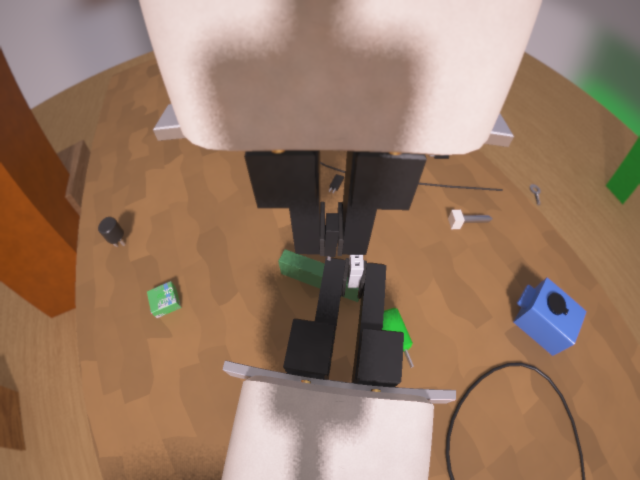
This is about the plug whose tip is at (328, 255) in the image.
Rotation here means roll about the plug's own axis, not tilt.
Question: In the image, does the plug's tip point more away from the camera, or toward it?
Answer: Away
